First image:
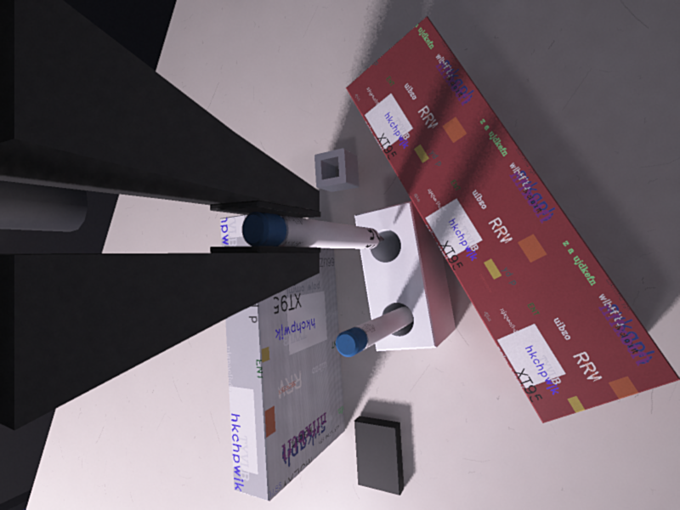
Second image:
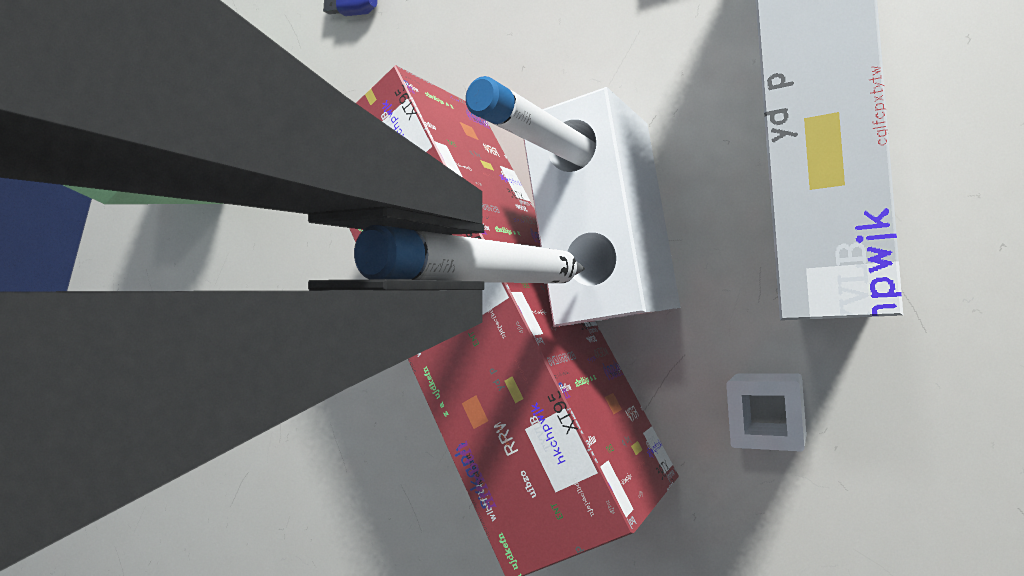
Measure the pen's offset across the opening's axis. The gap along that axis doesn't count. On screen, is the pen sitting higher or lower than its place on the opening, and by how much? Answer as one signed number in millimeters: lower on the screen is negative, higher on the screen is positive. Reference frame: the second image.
-3 mm
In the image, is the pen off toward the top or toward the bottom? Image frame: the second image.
Bottom
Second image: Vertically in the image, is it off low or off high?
Low
